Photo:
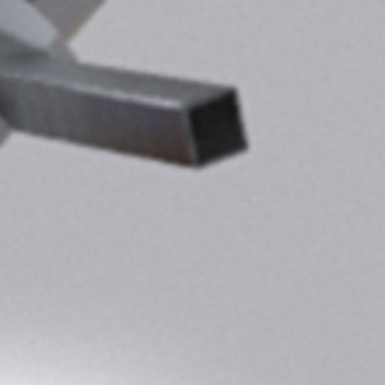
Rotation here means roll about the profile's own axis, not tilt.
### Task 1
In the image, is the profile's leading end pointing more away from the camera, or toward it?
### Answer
toward
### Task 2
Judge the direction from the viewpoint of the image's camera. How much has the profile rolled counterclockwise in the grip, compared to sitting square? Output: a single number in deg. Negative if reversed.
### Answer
-29
